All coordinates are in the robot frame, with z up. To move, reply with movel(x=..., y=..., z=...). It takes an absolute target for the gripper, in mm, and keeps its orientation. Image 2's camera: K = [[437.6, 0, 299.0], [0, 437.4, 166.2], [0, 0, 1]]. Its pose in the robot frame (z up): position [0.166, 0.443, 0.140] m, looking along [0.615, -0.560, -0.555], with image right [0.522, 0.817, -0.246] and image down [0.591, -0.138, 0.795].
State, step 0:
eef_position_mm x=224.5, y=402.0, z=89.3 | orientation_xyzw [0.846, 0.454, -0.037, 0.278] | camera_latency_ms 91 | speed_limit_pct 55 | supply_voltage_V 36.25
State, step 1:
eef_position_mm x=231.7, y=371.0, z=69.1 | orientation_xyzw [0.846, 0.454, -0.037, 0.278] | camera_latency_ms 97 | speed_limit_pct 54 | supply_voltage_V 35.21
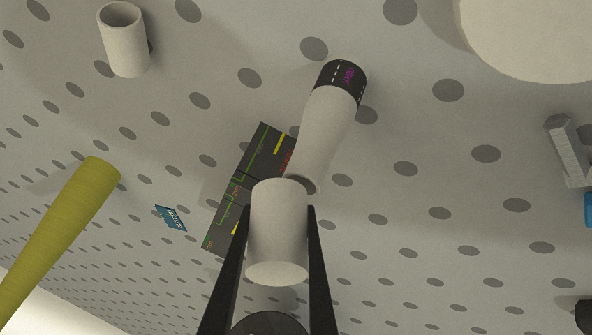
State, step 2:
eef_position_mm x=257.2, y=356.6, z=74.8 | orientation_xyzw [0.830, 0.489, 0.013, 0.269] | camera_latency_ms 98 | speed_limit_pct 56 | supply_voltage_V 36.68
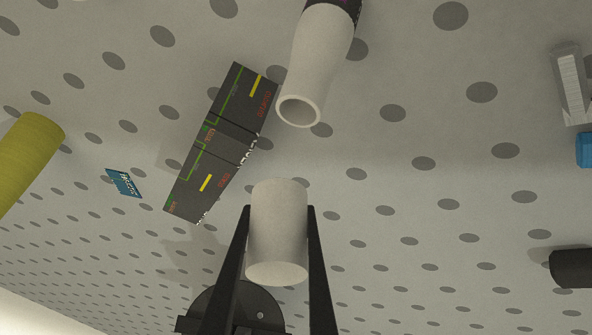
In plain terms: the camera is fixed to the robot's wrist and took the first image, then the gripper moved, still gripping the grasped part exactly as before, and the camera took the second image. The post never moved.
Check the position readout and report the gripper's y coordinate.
356.6
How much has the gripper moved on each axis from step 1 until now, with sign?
x=25.5, y=-14.4, z=5.7
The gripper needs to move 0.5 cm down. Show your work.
Now at x=257.2, y=356.6, z=74.8
Move by x=0.0, y=0.0, z=-5.0
x: 257.2 + 0.0 = 257.2
y: 356.6 + 0.0 = 356.6
z: 74.8 - 5.0 = 69.8
So: movel(x=257.2, y=356.6, z=69.8)
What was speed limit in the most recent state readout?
56%
